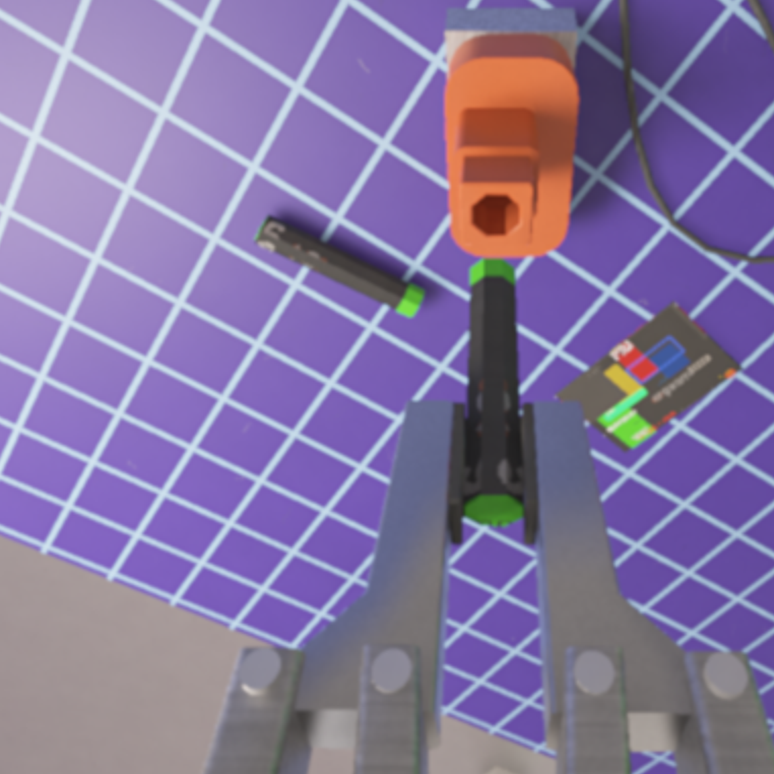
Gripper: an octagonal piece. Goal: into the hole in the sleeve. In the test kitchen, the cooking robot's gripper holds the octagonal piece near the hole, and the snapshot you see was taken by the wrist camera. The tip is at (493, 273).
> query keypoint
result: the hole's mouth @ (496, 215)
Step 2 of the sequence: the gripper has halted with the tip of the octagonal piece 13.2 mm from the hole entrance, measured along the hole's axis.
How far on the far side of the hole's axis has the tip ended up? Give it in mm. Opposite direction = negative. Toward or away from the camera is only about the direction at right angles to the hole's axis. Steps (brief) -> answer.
Tip at (493, 273), hole at (496, 215)
Gap along the axis ≈ 13.2 mm
Pushed straight in, it lands at (493, 239)
Its miss has a component of 23.4 px further from the camera
Scale that way ≈ 3.69 px/mm
Offset = 23.4 / 3.69 = 6.3 mm
So: 6.3

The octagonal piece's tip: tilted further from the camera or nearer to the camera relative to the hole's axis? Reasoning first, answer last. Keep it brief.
Tip at (493, 273)
50 mm back along its center line: (493, 482)
If it were straight, that would be at (491, 465)
The difference has a component of 17.4 px further from the camera
At about 3.84 px/mm, that's 17.4 / 3.84 = 4.5 mm
Its tail end leans asin(4.5 / 50) = 5° that way, so its tip points nearer to the camera
So: nearer
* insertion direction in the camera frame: [0.01, -0.62, 0.78]
